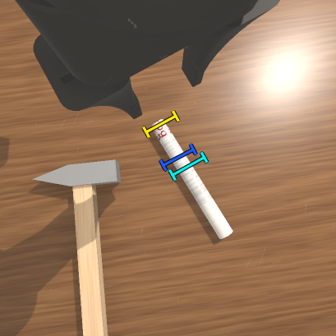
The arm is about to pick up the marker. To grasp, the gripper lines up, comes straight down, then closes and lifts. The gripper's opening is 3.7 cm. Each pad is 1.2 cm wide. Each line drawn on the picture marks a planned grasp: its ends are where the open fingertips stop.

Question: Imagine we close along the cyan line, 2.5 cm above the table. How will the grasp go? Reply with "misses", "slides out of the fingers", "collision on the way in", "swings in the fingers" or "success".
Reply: misses
